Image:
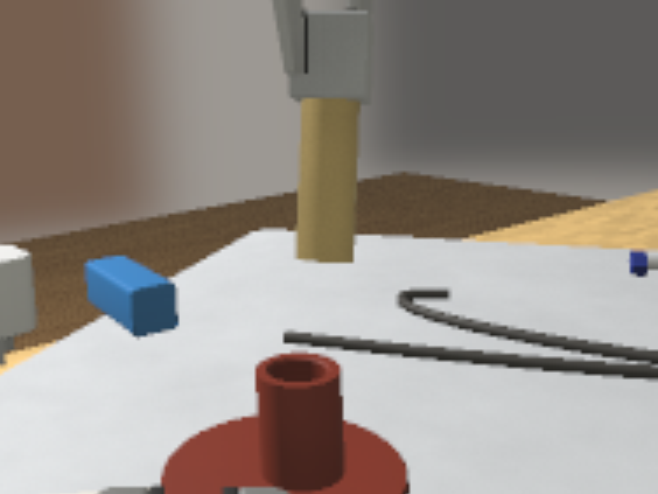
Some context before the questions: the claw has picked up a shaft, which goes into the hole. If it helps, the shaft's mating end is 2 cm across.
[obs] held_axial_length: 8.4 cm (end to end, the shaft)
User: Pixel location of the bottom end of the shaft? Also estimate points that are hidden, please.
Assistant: [324, 259]
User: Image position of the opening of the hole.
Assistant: [297, 368]
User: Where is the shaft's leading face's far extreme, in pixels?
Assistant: [323, 256]
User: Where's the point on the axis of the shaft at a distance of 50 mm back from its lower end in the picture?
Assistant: [330, 114]
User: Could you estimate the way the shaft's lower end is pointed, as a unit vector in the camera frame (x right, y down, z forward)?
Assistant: [-0.04, 1.00, -0.02]
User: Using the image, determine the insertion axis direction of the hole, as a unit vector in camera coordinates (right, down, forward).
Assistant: [0.06, 0.99, 0.14]
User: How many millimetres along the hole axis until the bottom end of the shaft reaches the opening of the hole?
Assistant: 44.4 mm
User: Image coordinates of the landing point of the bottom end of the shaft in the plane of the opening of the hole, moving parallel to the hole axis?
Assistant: [329, 381]
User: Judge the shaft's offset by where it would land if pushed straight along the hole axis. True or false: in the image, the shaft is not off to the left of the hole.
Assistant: True
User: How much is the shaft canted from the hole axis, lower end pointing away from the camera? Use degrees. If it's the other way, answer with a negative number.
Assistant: -10
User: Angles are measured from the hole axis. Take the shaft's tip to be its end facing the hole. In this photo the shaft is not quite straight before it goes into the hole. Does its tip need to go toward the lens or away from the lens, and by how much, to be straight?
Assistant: Away from the lens, 10°
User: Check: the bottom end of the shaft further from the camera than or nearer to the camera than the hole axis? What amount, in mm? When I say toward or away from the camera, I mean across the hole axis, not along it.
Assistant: Hard to tell from this view: somewhere between 20.0 mm nearer and 6.0 mm nearer. I'd look again from closer, or from another side.
